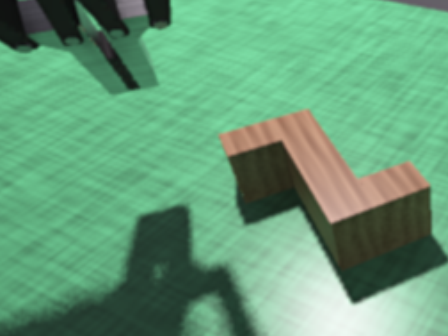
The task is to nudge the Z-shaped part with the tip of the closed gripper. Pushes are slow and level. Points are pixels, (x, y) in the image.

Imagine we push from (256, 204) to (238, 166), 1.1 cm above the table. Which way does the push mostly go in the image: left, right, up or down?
up

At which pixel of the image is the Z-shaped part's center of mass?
(323, 183)

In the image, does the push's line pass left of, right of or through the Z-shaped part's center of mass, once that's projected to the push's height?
Left of it

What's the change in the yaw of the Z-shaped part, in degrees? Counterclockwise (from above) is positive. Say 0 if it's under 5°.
-13
